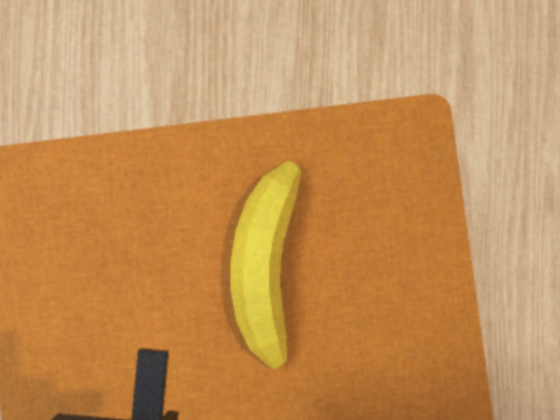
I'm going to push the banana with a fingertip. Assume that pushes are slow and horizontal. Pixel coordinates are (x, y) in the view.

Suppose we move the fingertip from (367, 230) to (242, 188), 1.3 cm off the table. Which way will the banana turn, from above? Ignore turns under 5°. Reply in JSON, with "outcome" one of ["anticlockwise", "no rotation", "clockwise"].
{"outcome": "anticlockwise"}
